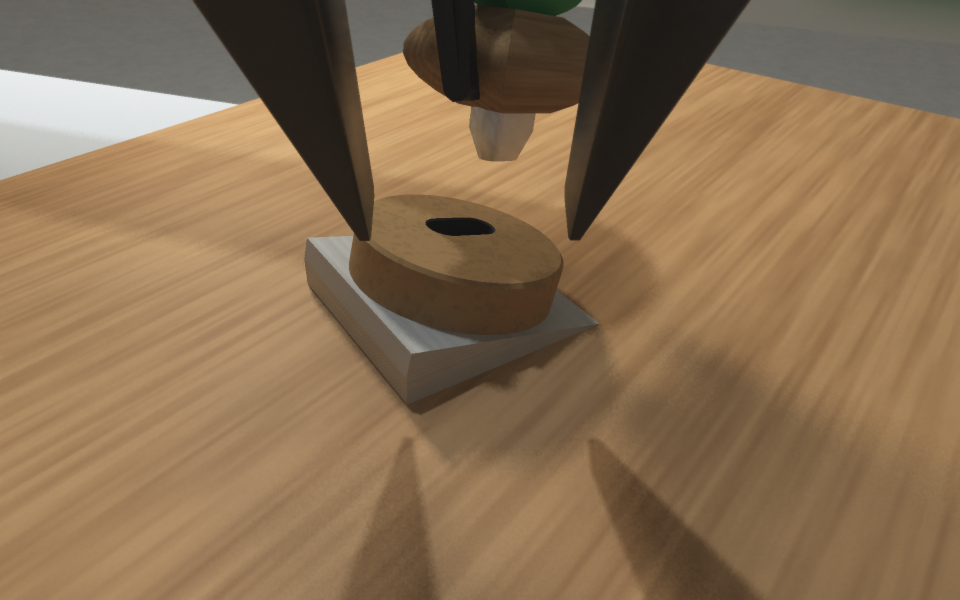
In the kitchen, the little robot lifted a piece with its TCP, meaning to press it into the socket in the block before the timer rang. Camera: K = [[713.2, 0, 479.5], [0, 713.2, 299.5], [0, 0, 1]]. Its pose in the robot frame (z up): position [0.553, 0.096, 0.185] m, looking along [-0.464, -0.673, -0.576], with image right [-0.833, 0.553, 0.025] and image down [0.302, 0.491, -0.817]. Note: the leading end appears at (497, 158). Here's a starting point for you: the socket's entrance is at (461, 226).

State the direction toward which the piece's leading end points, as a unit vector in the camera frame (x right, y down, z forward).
[-0.12, 0.93, 0.35]
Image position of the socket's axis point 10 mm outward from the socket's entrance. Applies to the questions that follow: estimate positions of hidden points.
(466, 201)
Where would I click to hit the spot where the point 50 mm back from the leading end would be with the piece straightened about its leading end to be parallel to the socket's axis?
(534, 12)
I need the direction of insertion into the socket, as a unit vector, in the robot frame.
[0.24, 0.00, -0.97]
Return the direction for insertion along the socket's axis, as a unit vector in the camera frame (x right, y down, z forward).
[-0.23, 0.87, 0.45]
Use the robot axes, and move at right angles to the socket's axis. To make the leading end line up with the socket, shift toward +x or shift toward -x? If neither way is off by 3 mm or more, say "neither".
+x
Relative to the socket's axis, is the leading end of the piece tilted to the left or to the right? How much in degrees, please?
Right, 6.5°
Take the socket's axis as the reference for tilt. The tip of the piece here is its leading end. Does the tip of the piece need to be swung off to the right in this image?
No.
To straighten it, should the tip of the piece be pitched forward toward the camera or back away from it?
The tip should be pitched back away from the camera.
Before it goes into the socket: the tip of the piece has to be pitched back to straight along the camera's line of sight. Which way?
Away from the lens
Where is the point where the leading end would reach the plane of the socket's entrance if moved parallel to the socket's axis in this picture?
(479, 229)
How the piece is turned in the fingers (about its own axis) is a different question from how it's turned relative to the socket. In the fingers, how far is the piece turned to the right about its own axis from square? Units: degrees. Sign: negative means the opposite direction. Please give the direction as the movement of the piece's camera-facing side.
-19.0
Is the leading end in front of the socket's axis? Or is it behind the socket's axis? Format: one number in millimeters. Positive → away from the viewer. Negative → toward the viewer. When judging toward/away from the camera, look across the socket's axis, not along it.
1.1
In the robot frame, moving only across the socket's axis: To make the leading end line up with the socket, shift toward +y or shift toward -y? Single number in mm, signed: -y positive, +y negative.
3.6
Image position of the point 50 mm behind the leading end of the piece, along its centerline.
(517, 8)
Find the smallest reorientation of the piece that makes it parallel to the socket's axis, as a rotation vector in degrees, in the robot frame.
[-9, -1, -2]
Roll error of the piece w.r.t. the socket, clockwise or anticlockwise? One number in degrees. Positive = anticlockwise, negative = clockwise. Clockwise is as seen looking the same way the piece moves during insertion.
12.2
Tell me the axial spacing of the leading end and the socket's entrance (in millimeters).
27.9 mm
